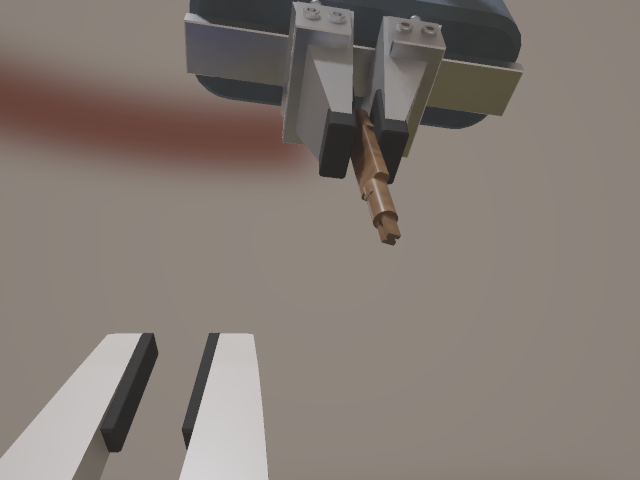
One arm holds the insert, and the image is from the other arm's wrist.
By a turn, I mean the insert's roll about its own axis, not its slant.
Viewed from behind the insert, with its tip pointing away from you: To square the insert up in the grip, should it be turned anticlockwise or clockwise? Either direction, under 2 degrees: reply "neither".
Clockwise
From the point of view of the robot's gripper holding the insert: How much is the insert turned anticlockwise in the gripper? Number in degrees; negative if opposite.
17
